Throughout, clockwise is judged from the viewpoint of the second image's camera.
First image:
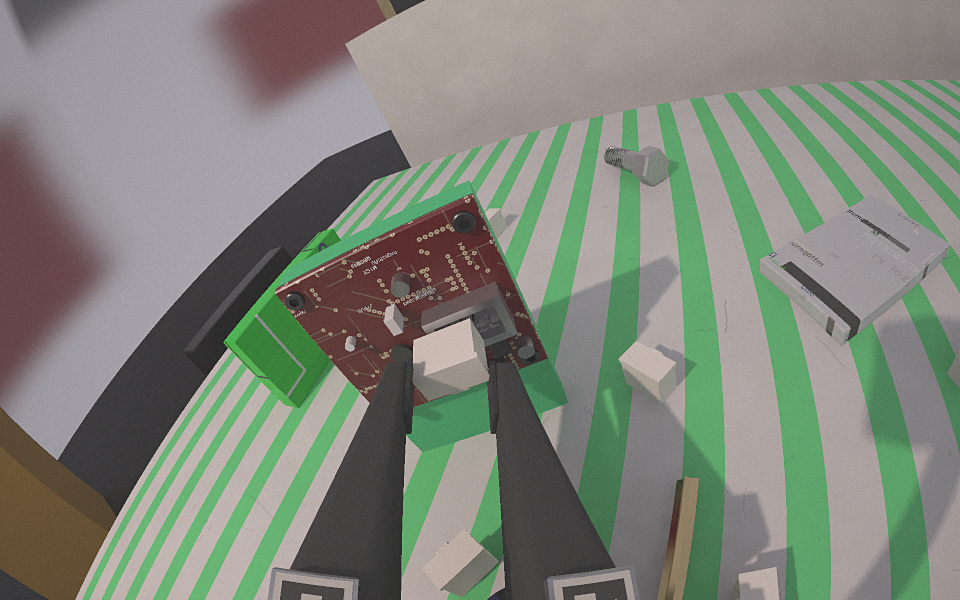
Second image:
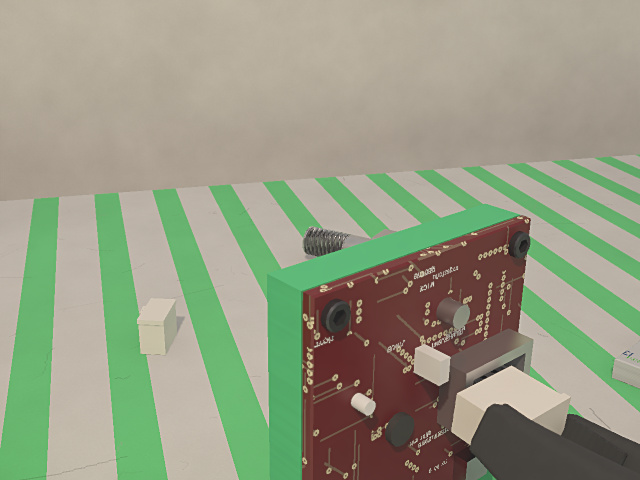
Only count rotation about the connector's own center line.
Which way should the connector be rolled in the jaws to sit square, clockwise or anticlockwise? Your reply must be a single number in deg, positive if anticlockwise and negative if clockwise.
-26.1
